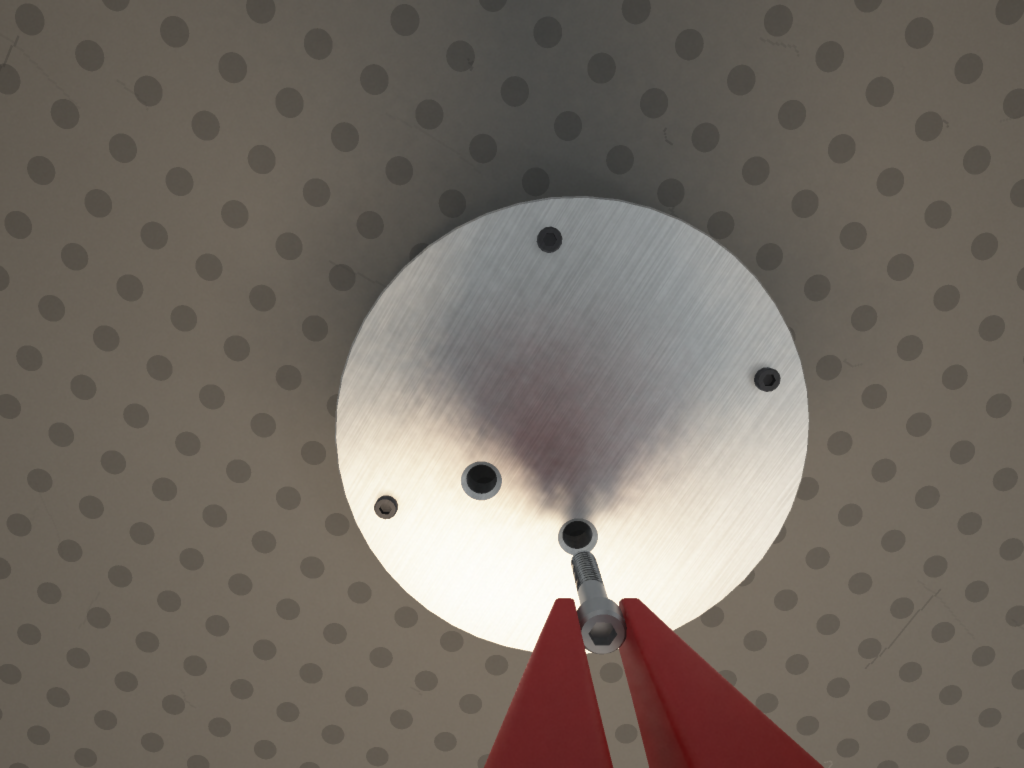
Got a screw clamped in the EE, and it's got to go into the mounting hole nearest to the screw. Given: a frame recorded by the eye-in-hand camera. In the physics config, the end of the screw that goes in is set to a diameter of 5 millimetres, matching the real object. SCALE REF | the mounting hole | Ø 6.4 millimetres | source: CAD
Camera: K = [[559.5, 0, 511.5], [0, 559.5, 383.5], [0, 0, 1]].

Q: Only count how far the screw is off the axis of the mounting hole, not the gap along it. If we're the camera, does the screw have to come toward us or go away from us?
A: toward us
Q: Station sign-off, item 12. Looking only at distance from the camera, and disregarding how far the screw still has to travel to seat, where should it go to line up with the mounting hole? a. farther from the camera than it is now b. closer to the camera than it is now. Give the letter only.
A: b
